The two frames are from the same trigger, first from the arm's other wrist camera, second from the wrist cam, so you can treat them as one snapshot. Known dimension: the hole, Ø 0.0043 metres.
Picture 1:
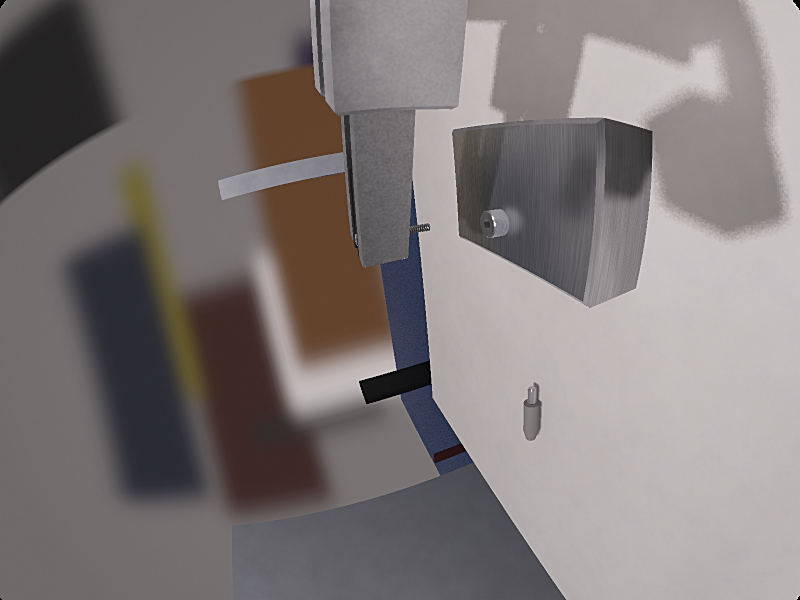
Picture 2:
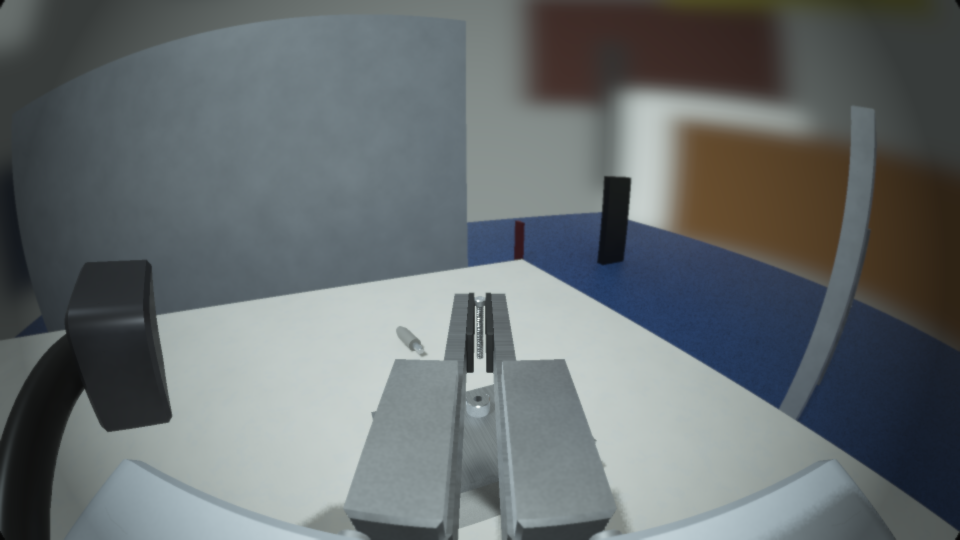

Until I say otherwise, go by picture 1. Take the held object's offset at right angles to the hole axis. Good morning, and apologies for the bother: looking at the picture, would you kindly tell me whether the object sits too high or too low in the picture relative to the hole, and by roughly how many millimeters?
Too high, by 2.8 mm
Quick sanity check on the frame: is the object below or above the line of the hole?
Above
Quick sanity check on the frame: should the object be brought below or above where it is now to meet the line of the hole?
Below
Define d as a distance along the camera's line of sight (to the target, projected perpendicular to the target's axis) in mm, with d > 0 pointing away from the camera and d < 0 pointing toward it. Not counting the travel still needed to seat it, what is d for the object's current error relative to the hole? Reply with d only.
-0.9
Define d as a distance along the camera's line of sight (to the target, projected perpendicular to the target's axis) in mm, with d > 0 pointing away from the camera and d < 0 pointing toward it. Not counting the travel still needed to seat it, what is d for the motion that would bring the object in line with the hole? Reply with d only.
0.9
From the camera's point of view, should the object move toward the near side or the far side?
Toward the far side.
